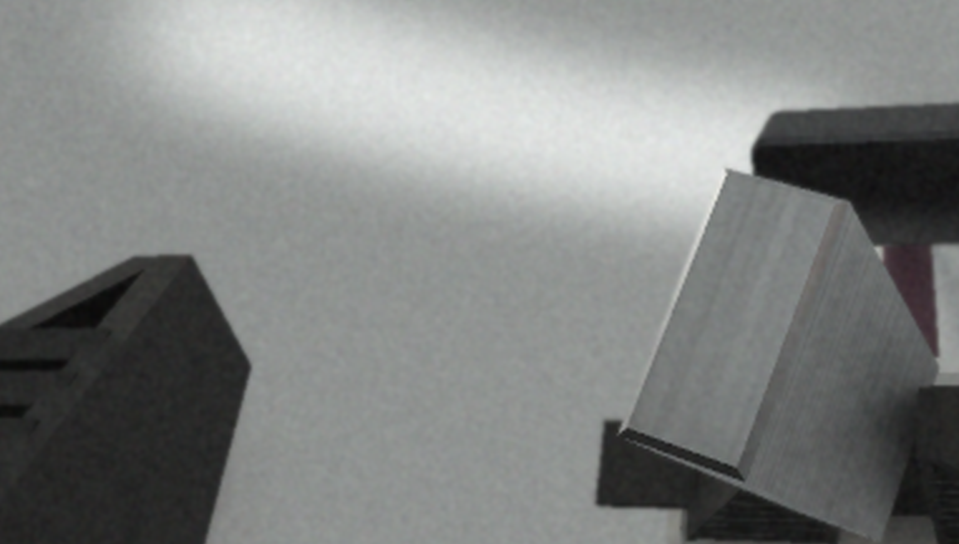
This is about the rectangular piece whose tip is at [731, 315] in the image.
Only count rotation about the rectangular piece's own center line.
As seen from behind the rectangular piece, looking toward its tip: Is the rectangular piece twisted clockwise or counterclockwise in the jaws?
Counterclockwise

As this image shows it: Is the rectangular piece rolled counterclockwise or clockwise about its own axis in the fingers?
Clockwise
